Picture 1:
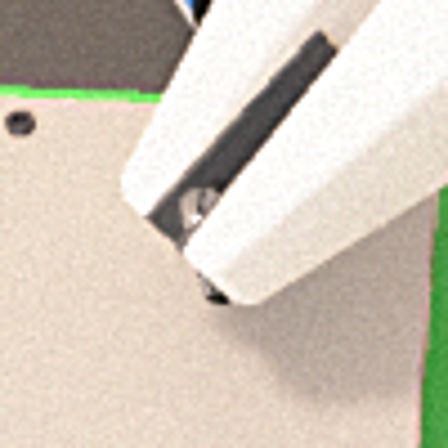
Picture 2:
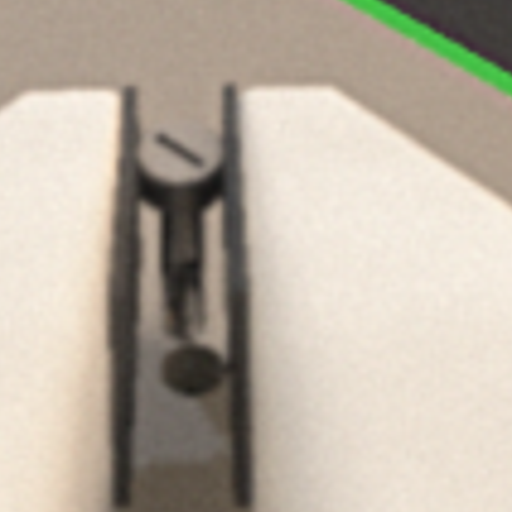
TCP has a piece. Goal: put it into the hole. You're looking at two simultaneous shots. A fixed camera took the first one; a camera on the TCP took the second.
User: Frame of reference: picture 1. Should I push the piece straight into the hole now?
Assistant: No. Move the piece 1 mm right and 1 mm to the far side. Then push it straight in.

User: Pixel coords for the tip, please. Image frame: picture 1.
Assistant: (210, 288)

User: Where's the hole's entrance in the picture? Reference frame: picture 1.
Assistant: (220, 291)

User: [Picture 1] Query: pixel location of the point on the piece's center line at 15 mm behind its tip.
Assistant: (202, 211)

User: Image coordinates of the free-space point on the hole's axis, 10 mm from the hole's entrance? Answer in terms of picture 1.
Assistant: (213, 242)

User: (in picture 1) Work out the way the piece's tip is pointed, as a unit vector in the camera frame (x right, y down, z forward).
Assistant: [-0.05, 0.50, 0.86]

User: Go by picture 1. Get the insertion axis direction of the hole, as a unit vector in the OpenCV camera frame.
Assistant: [-0.03, 0.49, 0.87]

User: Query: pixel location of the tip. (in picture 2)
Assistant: (184, 325)

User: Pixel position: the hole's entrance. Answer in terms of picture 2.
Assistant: (192, 369)

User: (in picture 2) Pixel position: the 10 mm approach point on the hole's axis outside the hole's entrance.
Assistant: (190, 267)

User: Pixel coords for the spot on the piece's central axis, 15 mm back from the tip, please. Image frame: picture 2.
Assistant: (180, 169)

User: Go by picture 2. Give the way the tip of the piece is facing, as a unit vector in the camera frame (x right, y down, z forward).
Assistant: [0.02, 0.77, 0.63]

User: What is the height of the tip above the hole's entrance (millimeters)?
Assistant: 2 mm

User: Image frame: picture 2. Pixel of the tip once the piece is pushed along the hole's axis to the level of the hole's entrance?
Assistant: (184, 349)

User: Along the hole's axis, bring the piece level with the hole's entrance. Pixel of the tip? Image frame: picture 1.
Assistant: (212, 300)
